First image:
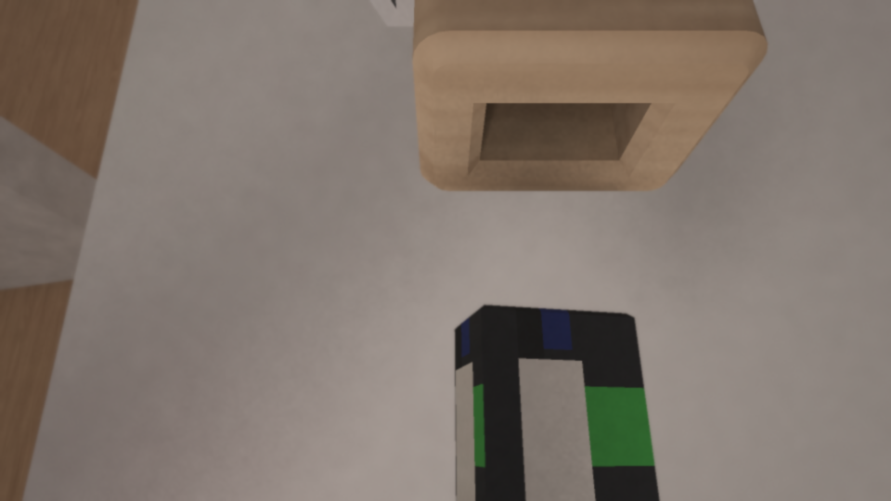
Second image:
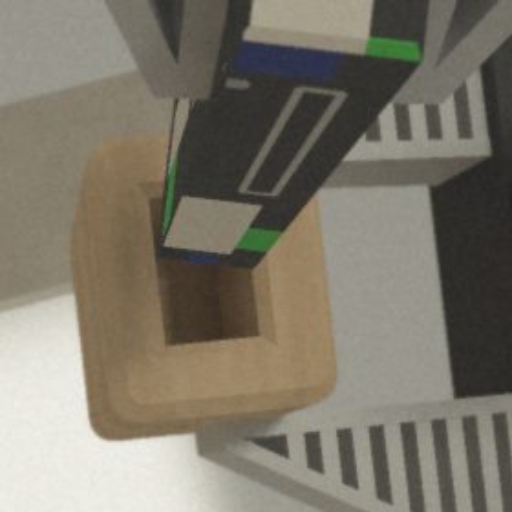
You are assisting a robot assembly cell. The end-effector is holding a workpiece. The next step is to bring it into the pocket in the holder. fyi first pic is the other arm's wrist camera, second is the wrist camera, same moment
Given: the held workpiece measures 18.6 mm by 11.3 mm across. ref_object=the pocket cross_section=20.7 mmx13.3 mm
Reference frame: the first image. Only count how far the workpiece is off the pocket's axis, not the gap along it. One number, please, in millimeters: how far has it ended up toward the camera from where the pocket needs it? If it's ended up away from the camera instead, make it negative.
-2 mm

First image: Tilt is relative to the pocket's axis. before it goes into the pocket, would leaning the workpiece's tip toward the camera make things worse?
yes

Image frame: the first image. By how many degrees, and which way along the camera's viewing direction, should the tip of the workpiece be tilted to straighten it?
3° away from the camera

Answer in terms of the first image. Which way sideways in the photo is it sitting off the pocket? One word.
left
